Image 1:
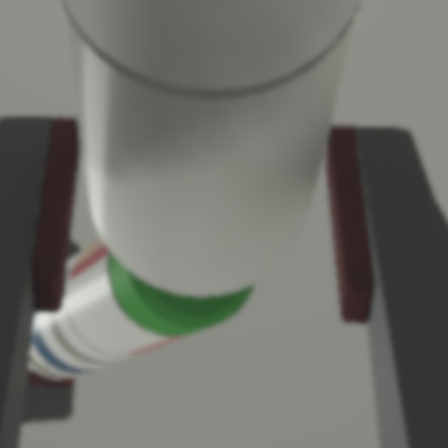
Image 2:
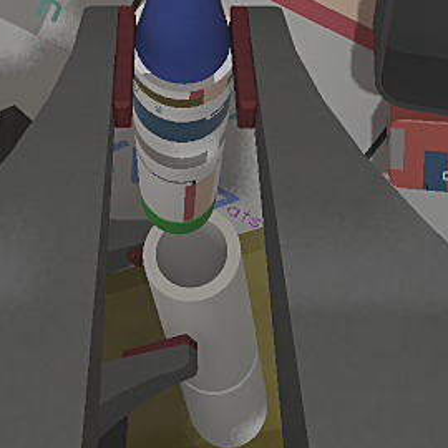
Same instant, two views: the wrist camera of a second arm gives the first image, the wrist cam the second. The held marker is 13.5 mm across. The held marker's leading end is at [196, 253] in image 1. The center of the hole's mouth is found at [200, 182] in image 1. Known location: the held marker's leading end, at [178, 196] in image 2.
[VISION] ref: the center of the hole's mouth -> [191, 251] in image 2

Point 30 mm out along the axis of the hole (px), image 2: [169, 158]
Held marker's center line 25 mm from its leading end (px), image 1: [132, 289]

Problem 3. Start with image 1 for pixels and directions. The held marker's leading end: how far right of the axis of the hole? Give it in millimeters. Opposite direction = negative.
0

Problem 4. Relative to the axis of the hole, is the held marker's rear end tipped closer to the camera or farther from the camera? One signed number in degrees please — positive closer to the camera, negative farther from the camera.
-8
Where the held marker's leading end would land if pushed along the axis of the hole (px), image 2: [191, 251]

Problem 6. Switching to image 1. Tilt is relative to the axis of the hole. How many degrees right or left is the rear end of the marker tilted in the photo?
16° left.

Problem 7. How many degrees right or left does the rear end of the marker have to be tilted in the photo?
16° right.
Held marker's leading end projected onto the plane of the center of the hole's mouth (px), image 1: [199, 182]
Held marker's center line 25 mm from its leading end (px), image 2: [179, 148]
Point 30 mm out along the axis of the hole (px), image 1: [195, 288]

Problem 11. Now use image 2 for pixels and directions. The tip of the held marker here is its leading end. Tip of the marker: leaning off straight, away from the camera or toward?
Away

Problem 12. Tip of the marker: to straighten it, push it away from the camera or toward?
Toward
